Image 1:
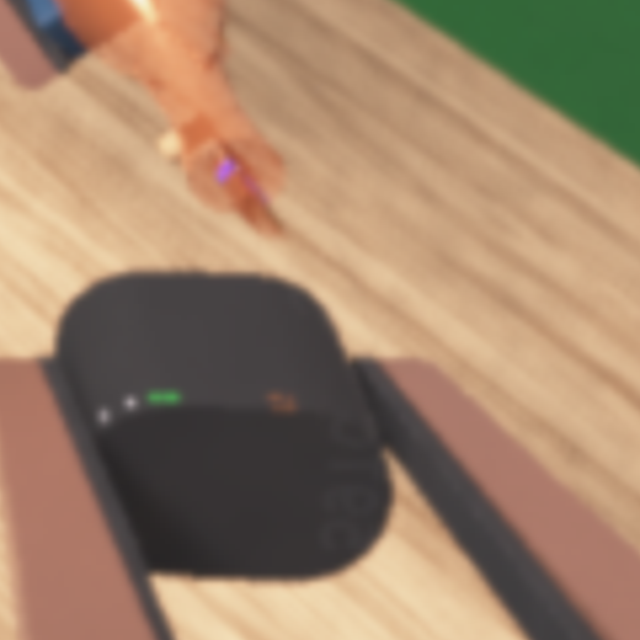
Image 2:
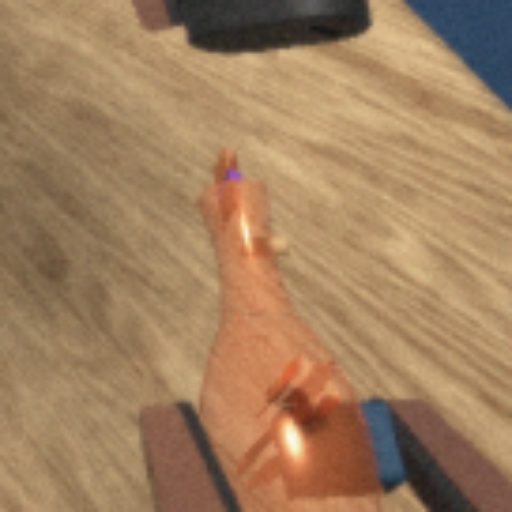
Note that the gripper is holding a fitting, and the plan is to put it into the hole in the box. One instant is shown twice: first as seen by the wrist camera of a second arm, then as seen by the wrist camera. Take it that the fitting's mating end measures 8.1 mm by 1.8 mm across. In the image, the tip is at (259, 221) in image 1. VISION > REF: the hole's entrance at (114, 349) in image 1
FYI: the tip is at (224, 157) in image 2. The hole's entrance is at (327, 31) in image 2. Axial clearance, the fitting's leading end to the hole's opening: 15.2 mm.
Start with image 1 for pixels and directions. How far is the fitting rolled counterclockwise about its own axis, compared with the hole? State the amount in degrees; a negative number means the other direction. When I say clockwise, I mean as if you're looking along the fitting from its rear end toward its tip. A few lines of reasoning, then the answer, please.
Across its tip, its midline runs from (251, 226) to (266, 216)
Matched to the hole, that would run from (250, 222) to (268, 220)
So it's rolled about 38° clockwise
Answer: -38

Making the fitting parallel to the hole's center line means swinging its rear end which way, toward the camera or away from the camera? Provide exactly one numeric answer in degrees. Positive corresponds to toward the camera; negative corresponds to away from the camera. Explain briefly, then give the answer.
Tip at (259, 221)
20 mm back along its center line: (181, 66)
If it were straight, that would be at (215, 97)
The difference has a component of 41.9 px toward the camera
At about 8.17 px/mm, that's 41.9 / 8.17 = 5.1 mm
Its rear end leans asin(5.1 / 20) = 15° that way, so its tip points away from the camera
Answer: -15
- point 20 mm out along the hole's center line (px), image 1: (84, 201)
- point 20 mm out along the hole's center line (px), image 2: (351, 187)
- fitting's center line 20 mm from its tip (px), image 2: (256, 311)
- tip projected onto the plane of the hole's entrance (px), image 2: (211, 45)
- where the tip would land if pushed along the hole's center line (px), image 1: (299, 336)
